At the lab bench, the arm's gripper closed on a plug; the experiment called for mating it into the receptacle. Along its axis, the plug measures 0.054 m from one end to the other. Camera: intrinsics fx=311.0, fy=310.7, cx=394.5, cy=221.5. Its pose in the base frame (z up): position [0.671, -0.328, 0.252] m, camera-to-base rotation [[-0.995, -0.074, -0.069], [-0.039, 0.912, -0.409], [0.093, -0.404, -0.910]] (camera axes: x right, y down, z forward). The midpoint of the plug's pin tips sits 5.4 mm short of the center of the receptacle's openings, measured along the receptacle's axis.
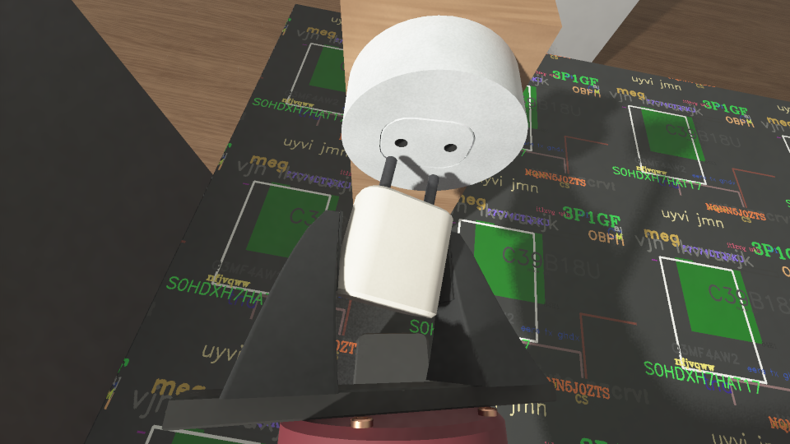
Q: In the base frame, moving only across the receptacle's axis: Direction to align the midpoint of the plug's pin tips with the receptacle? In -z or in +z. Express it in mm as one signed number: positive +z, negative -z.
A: +8

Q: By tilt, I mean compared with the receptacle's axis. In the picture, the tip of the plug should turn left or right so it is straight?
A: left

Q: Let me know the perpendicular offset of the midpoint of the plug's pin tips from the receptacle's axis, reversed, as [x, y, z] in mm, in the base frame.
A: [-3.5, 0.0, 7.6]

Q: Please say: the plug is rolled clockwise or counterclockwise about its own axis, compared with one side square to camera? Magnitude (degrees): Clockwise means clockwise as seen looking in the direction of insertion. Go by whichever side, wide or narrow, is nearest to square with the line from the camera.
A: Clockwise, 20°

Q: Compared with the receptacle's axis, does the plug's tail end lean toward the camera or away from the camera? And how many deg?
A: Away, 4°

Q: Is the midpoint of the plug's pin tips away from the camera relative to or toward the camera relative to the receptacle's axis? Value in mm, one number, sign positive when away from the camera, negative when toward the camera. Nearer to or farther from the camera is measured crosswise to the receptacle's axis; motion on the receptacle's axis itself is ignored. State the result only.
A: +7

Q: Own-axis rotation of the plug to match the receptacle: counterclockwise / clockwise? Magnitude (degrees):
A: Counterclockwise, 18°

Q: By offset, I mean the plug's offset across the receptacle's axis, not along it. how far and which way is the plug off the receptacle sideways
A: 5 mm left

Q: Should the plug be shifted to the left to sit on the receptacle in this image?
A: No

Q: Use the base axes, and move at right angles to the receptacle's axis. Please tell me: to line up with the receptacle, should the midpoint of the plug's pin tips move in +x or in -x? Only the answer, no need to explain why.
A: -x

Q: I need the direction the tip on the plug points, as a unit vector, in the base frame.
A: [-0.17, -0.98, 0.10]

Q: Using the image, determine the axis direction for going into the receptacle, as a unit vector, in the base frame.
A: [-0.01, -1.00, 0.00]
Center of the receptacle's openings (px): (425, 145)
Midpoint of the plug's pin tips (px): (413, 167)
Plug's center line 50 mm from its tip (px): (384, 293)
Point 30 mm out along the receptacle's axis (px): (425, 216)
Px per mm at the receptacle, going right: 2.6
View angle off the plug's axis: 61°
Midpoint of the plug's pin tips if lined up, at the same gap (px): (425, 157)
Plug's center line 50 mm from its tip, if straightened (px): (410, 294)
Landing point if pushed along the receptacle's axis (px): (413, 156)
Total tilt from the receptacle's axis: 11°
